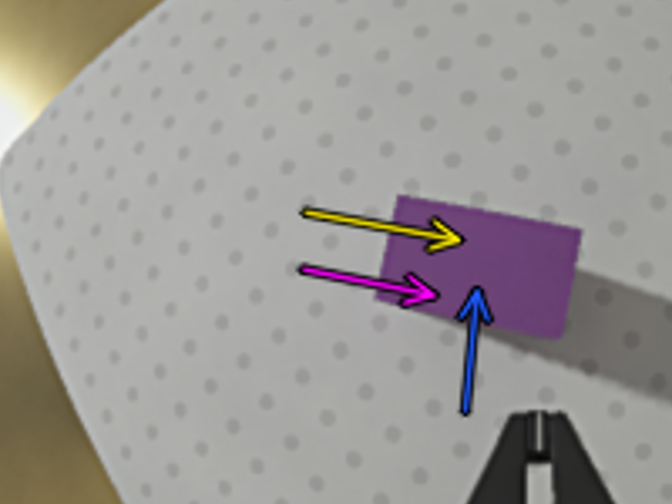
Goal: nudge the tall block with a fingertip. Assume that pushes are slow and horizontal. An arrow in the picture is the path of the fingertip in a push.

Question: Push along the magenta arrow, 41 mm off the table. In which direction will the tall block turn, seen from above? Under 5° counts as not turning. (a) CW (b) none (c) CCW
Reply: c
